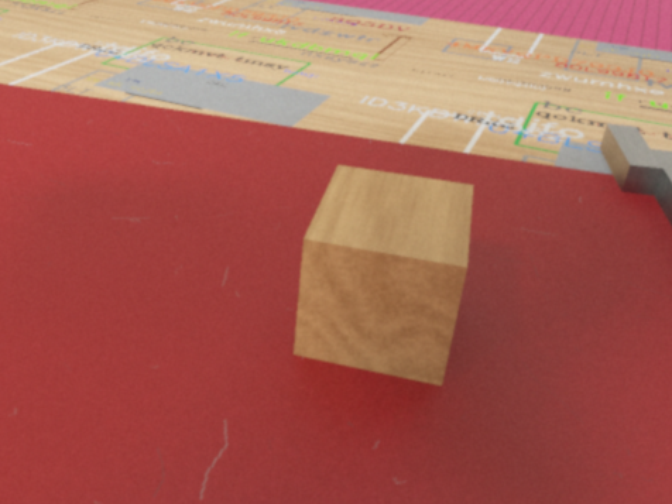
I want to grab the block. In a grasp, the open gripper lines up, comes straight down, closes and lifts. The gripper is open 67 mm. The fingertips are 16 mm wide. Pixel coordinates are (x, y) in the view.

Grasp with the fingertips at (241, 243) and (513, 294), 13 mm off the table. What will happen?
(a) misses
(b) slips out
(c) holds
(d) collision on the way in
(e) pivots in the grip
c
